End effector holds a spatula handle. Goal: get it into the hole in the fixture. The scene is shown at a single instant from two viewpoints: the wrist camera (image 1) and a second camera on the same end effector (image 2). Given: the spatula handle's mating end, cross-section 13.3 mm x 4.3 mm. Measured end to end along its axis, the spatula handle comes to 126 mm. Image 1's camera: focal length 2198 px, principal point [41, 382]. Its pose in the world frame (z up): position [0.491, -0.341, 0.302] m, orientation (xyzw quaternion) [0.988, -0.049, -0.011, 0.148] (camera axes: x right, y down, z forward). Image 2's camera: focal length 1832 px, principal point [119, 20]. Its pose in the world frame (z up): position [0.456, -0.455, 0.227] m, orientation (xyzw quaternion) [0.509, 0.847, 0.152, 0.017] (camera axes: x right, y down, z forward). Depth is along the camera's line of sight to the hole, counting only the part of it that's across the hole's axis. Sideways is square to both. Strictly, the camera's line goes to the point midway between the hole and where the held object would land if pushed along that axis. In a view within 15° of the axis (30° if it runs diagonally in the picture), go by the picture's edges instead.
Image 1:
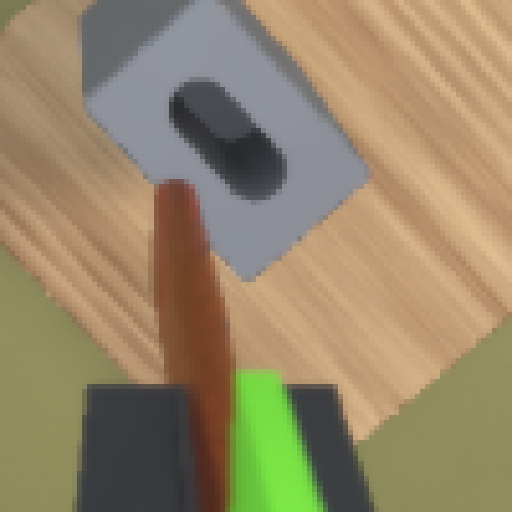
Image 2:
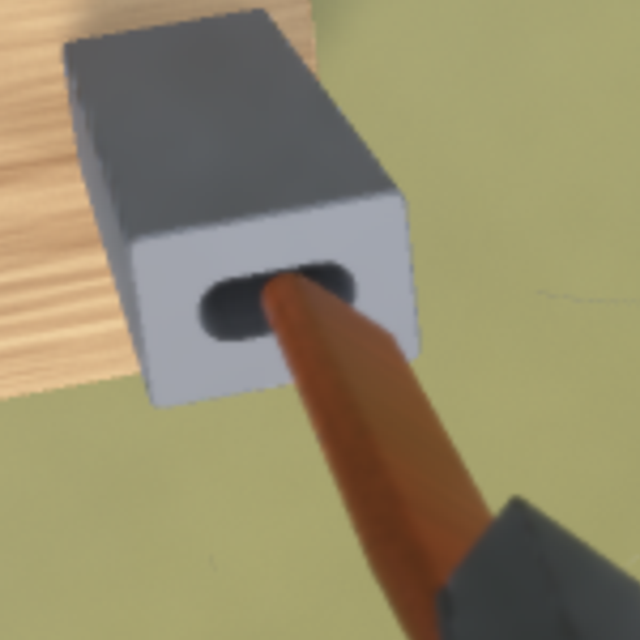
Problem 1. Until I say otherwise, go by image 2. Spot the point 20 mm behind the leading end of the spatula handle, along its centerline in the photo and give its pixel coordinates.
[374, 414]

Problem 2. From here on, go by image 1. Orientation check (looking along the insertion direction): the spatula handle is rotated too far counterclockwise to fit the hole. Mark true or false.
False

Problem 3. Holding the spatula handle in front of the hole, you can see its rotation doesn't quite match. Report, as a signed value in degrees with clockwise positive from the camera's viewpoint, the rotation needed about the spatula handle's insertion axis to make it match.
-43 degrees

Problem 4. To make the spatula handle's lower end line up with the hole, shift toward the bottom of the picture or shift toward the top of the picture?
up

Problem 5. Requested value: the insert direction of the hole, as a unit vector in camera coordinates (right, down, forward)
[0.01, -0.29, 0.96]

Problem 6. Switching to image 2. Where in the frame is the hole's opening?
[277, 301]

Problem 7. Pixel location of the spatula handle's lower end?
[320, 304]

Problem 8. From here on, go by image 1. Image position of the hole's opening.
[228, 140]

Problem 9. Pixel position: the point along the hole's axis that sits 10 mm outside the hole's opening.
[235, 158]

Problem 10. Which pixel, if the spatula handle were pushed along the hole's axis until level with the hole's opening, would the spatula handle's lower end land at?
[162, 191]

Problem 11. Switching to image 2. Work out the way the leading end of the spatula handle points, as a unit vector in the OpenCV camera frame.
[-0.09, -0.26, 0.96]

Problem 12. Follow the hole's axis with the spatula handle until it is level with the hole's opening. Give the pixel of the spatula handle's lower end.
[272, 216]

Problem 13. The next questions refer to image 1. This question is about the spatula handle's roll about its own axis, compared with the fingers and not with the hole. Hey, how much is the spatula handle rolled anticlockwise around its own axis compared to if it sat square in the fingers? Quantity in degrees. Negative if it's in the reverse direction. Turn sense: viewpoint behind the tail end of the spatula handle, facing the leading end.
0

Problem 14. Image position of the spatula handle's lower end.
[171, 233]

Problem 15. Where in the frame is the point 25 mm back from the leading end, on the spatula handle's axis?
[187, 307]

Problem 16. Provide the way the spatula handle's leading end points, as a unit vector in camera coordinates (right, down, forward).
[0.00, -0.33, 0.95]

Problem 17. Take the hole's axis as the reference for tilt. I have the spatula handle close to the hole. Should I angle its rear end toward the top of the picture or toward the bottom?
Top

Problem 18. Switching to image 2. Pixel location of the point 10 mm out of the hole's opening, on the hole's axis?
[300, 347]
